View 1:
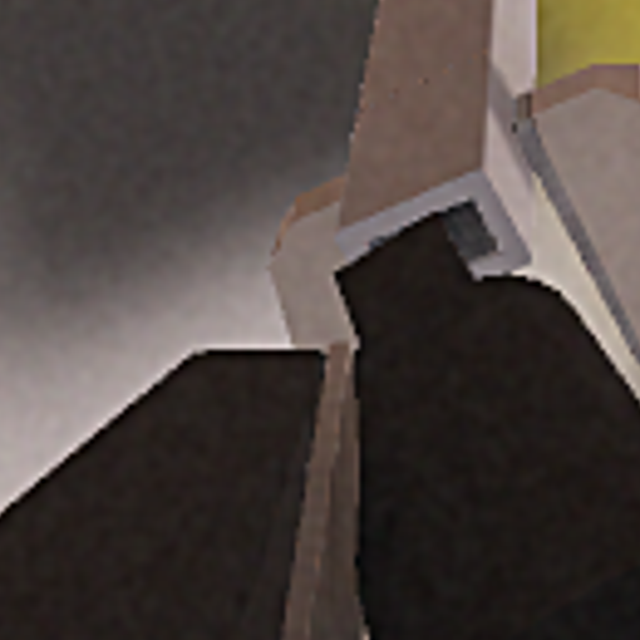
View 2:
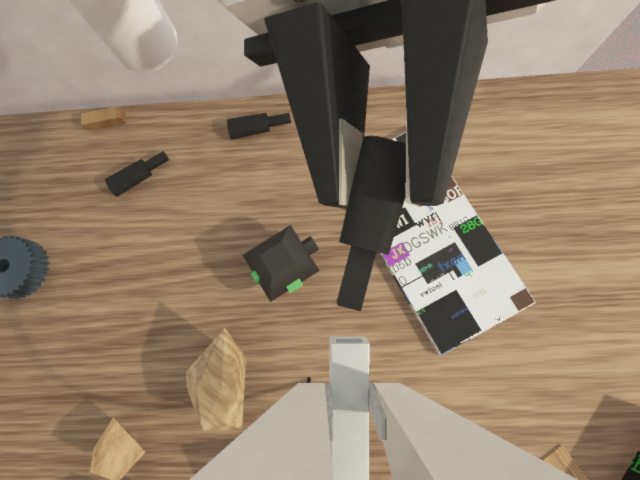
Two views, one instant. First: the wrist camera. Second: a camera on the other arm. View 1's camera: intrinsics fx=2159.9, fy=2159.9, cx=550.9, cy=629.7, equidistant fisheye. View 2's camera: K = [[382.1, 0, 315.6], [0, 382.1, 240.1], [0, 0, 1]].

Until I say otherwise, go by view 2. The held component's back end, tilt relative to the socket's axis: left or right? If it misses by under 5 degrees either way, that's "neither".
right
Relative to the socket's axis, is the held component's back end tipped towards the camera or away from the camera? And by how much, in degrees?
away, 1 degree
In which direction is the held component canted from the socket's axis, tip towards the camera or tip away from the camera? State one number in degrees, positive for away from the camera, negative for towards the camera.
-1
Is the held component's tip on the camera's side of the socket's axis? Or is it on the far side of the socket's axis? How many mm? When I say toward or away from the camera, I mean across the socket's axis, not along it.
far side, 3.7 mm
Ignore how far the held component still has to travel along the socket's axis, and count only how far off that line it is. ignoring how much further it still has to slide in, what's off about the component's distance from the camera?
it's too far
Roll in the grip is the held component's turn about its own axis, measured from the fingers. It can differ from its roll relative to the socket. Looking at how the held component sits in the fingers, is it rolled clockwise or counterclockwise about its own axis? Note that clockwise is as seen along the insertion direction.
counterclockwise
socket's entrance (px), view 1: [433, 248]
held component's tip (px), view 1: [399, 265]
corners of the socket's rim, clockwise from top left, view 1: [367, 245], [470, 199], [499, 251], [397, 295]
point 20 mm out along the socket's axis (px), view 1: [416, 421]
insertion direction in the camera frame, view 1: [0.00, -0.62, 0.79]
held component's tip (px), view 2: [348, 307]
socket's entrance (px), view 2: [348, 340]
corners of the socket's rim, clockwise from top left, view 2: [335, 338], [360, 338], [362, 342], [336, 342]
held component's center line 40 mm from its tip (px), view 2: [383, 171]
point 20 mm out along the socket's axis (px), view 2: [349, 268]
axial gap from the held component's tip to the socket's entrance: 8.5 mm
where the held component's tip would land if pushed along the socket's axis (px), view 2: [348, 336]
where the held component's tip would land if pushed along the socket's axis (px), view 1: [407, 199]
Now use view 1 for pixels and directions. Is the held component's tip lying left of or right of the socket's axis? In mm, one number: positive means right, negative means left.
-1.9
